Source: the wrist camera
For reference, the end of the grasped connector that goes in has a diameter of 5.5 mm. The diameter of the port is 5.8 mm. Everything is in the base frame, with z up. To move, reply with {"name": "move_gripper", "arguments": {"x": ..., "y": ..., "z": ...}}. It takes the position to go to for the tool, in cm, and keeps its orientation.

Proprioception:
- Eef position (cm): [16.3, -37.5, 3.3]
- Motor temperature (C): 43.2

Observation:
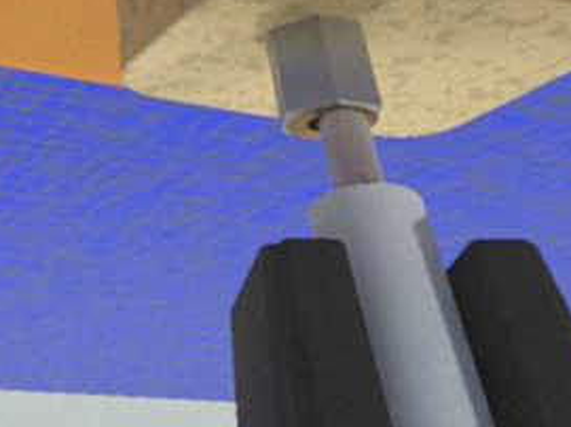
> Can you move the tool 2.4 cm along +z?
{"name": "move_gripper", "arguments": {"x": 16.3, "y": -37.5, "z": 5.7}}
